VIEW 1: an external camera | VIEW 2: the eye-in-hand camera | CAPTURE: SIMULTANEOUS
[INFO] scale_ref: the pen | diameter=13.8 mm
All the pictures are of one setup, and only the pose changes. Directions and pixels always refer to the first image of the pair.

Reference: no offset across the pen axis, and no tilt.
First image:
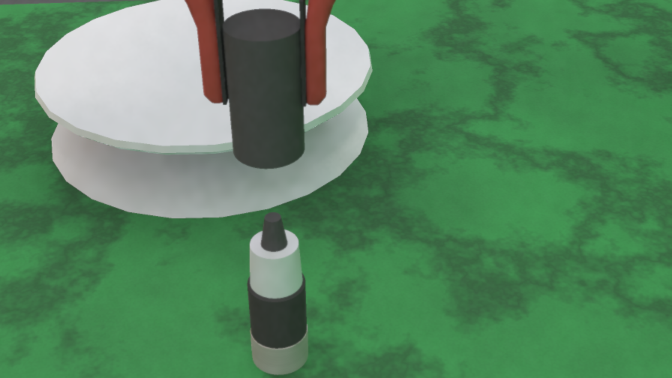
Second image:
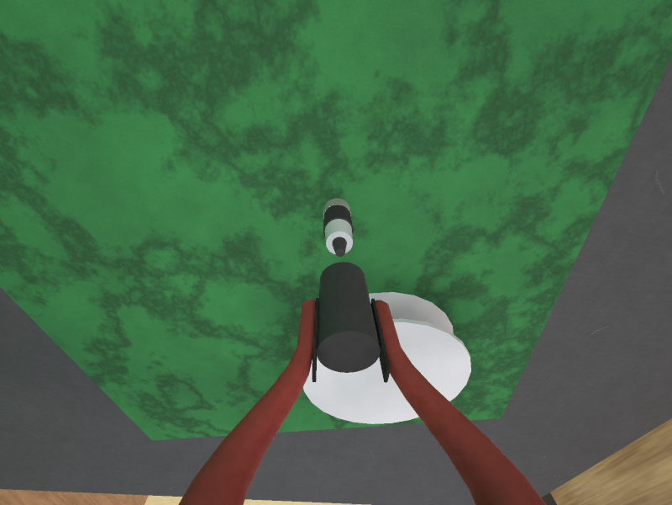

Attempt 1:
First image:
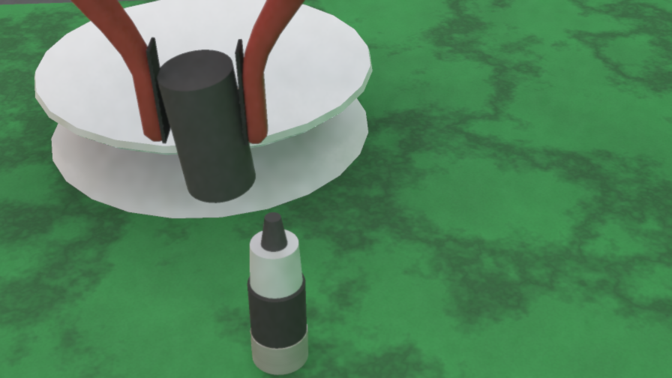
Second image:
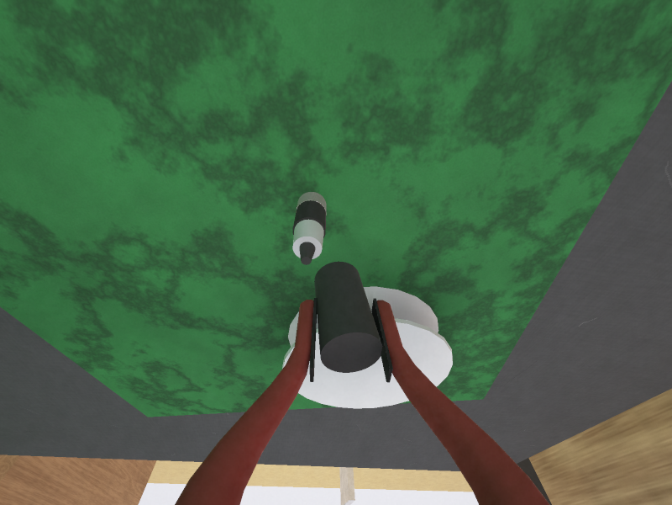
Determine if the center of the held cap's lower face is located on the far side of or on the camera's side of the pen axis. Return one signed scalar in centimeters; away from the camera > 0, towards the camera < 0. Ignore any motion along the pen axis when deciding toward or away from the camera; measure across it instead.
+0.27
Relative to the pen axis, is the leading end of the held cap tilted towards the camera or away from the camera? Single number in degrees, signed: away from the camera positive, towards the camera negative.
+4
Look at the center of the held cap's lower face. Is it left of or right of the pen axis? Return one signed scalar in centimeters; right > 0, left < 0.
-1.18
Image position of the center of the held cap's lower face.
x=221, y=181
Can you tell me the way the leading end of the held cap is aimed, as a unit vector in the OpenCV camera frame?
[0.10, 0.76, 0.64]
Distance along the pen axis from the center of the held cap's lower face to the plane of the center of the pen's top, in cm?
1.01 cm

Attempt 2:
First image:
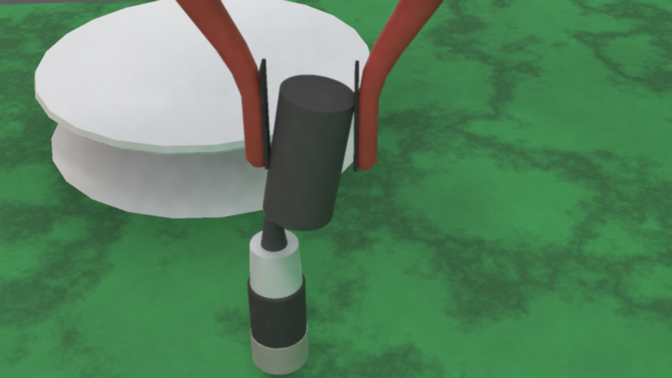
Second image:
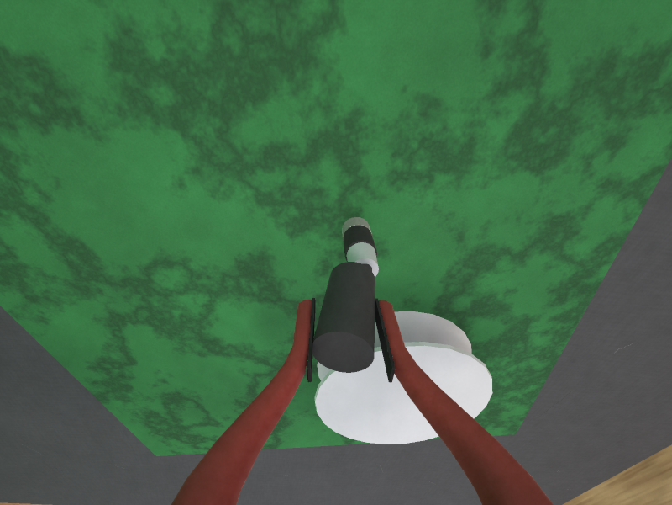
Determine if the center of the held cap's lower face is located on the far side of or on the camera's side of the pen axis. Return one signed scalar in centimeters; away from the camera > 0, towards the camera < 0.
-0.70
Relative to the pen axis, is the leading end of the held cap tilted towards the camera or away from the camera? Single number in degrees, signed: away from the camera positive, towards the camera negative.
0
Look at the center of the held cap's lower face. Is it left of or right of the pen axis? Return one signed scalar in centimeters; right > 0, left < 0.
+0.61
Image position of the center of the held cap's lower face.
x=297, y=210
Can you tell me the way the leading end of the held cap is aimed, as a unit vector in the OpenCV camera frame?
[-0.16, 0.82, 0.55]
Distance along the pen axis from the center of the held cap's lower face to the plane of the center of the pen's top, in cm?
0.69 cm

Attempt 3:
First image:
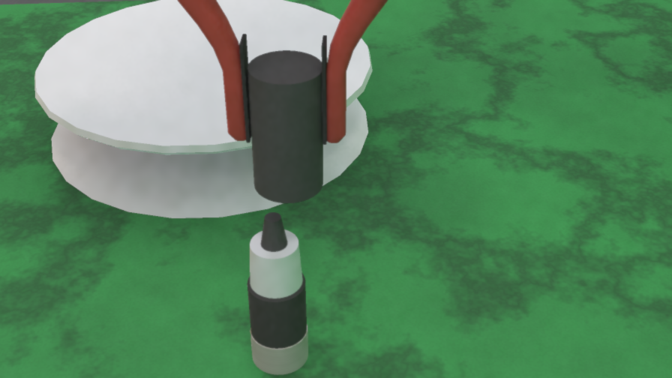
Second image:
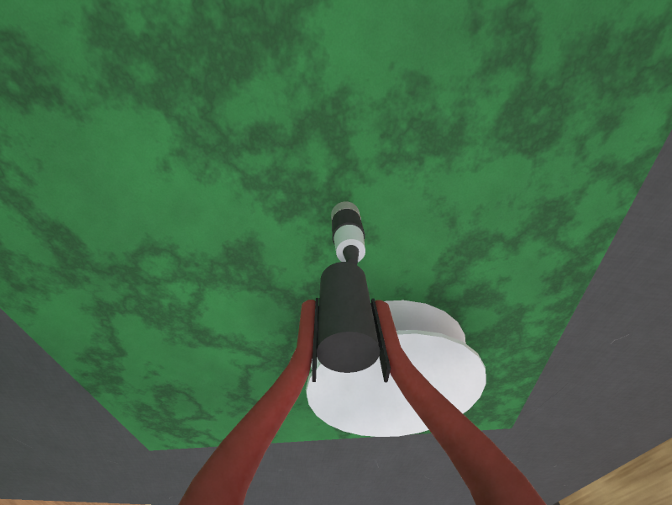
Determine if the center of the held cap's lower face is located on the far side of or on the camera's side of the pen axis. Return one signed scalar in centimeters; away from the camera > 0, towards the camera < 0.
+0.15
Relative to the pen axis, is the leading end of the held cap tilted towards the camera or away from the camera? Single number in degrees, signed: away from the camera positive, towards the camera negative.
0
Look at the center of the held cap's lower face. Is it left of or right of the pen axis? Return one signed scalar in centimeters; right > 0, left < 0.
+0.43
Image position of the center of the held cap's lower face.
x=288, y=184
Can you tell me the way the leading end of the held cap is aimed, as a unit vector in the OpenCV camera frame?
[-0.01, 0.82, 0.57]
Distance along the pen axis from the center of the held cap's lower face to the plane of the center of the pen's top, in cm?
0.87 cm
